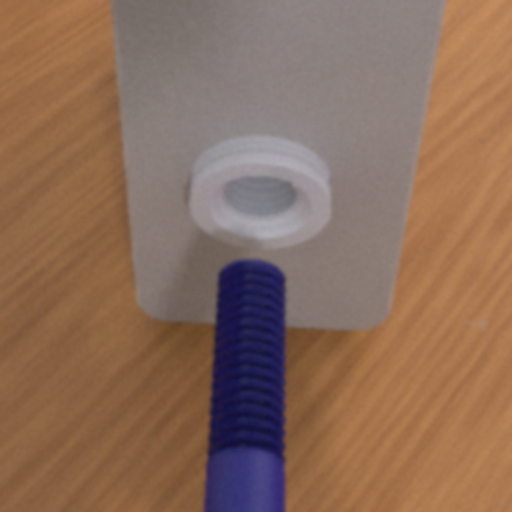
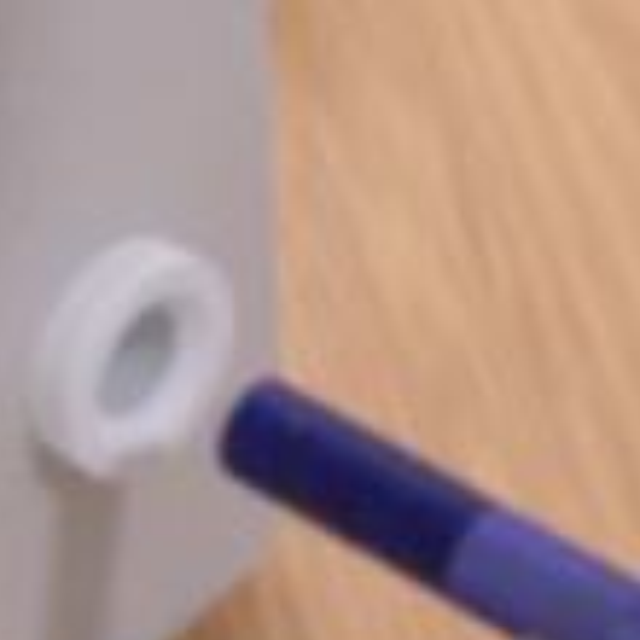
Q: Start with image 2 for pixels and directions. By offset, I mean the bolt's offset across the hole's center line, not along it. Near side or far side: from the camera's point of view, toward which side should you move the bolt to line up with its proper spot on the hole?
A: Far side
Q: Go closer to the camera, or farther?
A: Farther.
